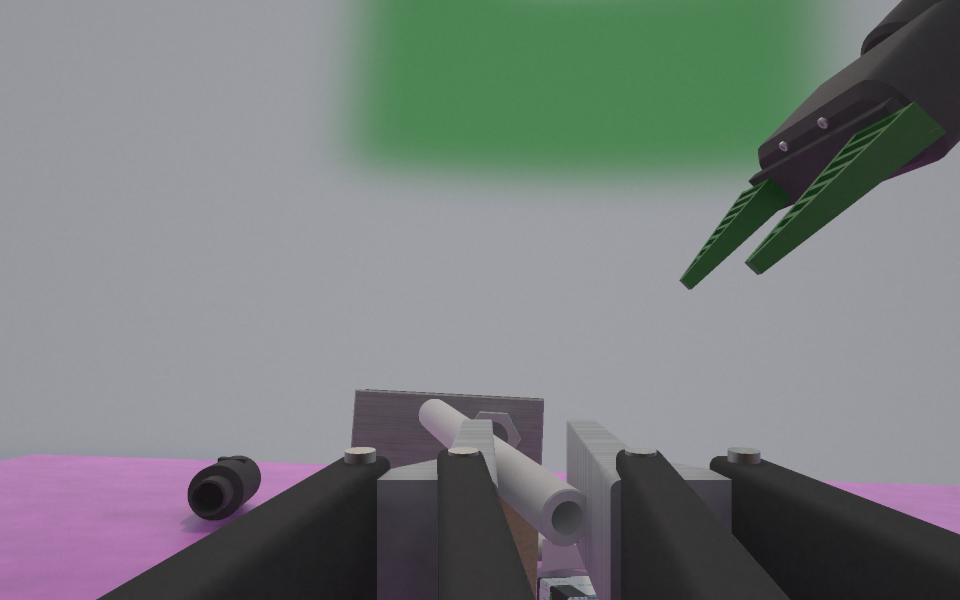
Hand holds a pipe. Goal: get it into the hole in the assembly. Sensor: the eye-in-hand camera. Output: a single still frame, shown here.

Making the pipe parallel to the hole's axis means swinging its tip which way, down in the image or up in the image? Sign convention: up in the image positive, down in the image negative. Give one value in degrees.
-9
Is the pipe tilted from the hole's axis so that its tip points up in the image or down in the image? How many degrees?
up, 9 degrees
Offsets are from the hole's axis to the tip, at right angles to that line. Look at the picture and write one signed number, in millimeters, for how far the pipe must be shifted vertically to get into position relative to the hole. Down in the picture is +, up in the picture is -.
+10.5 mm
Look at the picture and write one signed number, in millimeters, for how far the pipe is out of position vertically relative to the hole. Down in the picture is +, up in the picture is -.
-10.5 mm
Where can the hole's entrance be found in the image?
x=492, y=437
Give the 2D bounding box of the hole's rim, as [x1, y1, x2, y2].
[476, 421, 507, 453]
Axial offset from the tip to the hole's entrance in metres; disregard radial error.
Hard to tell from nearly end-on: about 0.0520 to 0.0810 m. A side view would settle it.
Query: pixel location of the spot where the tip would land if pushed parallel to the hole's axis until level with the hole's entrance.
x=453, y=411
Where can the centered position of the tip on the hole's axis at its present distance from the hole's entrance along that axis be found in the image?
x=483, y=448
